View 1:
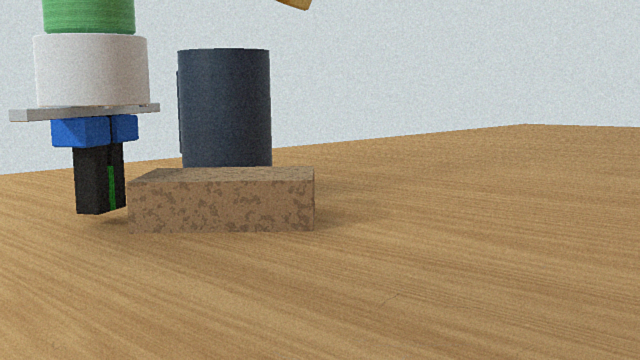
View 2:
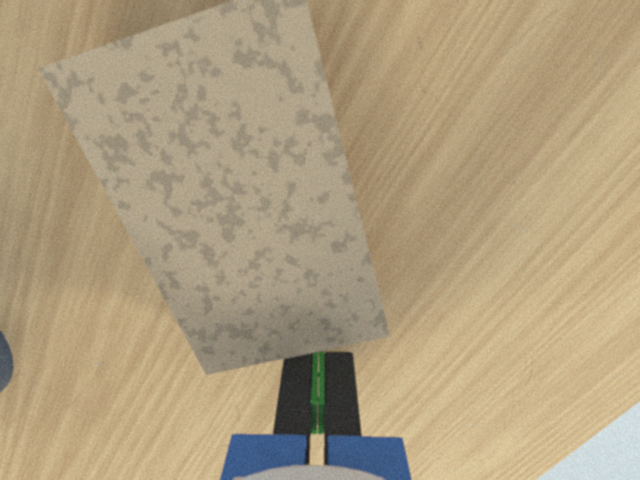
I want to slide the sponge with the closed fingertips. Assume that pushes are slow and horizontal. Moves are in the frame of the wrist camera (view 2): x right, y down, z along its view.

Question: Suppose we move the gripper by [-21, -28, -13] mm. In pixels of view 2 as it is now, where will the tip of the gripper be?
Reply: [260, 299]

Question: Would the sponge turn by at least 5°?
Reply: Yes
